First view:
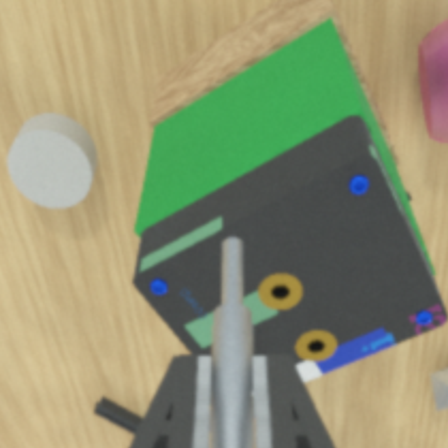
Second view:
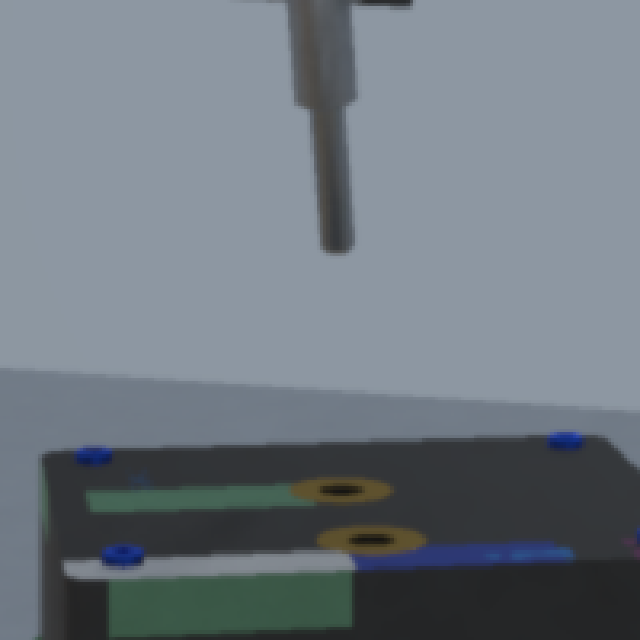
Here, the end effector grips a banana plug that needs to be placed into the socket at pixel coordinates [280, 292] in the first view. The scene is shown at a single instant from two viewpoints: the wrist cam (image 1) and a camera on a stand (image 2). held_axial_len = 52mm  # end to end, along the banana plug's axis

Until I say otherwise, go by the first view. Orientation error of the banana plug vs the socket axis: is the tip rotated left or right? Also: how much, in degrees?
1° right

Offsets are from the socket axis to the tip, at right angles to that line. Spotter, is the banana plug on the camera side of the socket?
Yes

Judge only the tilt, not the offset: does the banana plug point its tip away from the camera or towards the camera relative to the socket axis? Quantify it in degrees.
13° towards
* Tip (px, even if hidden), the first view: [233, 243]
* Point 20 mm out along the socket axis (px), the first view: [284, 345]
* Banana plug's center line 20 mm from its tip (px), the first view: [232, 324]
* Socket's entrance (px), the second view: [341, 490]
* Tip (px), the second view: [338, 250]
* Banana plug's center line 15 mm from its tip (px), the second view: [328, 124]
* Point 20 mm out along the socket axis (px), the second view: [343, 300]
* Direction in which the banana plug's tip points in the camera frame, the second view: [0.05, 0.95, 0.31]
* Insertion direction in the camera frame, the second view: [-0.02, 0.99, 0.10]
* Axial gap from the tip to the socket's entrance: 20 mm
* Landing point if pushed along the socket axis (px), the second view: [335, 428]
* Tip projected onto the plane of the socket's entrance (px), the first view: [233, 191]

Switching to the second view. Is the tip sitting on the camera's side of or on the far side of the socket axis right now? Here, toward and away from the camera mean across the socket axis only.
Far side
